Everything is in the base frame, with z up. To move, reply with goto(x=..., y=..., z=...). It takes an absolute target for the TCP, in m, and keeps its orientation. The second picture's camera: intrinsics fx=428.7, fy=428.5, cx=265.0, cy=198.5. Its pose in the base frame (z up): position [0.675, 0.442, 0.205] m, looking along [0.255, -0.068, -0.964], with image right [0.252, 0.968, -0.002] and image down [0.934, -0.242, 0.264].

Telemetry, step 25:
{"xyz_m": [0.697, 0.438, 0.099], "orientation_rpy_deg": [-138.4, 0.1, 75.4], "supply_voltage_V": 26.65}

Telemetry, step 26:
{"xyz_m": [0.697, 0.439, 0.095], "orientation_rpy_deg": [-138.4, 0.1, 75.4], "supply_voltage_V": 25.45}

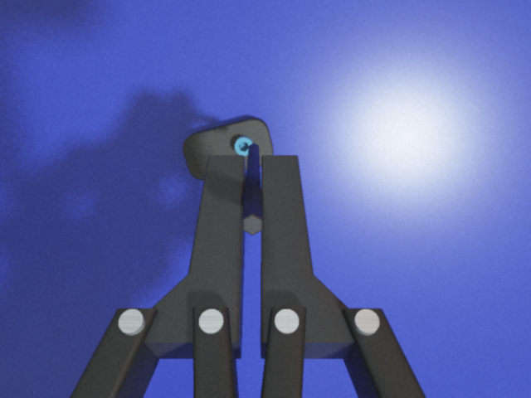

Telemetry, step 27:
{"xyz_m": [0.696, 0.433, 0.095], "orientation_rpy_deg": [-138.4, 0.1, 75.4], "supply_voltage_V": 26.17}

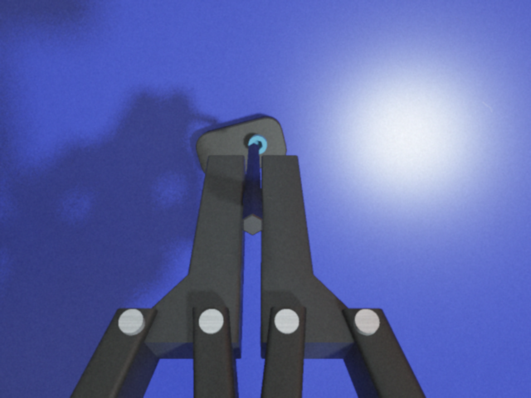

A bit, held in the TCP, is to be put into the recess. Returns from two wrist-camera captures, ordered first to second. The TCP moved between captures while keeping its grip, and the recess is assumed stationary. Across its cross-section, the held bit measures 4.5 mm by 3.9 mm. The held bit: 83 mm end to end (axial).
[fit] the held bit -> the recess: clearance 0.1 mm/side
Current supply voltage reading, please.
26.17 V

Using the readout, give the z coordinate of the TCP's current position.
0.095 m

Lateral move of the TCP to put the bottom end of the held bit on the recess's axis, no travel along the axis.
goto(x=0.699, y=0.433, z=0.095)

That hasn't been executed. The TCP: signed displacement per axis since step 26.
[-0.001, -0.006, 0.000]
